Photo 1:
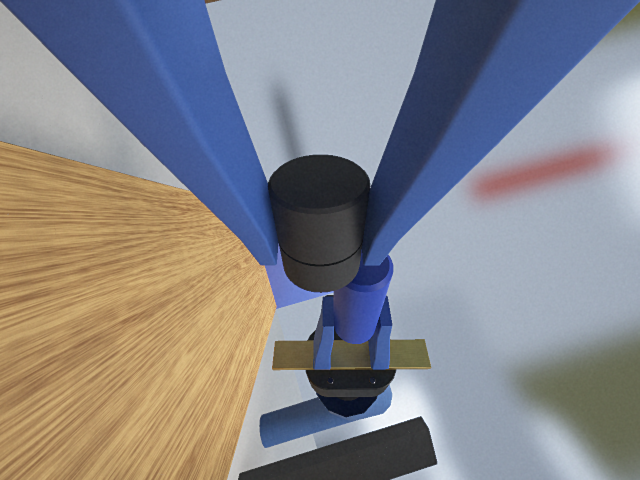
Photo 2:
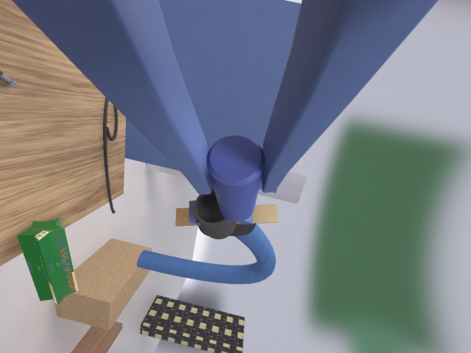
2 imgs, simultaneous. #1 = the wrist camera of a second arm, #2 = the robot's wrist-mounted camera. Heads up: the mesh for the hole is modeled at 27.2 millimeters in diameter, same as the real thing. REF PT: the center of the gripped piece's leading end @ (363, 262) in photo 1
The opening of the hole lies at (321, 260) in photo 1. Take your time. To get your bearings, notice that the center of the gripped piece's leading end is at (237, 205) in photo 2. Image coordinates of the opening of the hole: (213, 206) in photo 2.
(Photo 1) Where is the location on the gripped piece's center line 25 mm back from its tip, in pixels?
(359, 289)

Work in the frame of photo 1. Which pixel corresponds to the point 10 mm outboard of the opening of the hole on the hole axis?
(321, 274)

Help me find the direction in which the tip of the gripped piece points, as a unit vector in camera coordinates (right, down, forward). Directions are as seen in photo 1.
[-0.04, -0.62, -0.78]

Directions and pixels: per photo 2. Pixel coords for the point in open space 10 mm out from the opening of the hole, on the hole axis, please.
(212, 201)

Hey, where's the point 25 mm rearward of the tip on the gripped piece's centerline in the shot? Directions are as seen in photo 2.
(236, 193)

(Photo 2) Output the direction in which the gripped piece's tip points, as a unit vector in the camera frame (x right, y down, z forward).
[0.02, 0.44, 0.90]

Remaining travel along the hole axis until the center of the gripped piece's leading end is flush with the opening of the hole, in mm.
4 mm

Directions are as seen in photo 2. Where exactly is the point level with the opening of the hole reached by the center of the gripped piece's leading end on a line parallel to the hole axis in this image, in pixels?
(237, 207)

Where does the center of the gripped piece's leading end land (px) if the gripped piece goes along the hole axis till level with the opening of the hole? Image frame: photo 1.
(364, 257)

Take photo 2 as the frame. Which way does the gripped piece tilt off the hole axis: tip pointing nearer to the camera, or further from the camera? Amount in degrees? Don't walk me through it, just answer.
5° further

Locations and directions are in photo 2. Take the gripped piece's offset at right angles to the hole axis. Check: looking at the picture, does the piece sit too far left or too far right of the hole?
Too far right

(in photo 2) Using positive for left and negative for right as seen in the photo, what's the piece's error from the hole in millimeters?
-18 mm

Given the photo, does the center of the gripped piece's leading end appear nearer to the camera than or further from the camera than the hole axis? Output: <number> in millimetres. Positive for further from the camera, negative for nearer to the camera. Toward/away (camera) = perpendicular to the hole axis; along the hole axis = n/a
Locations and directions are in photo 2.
-5
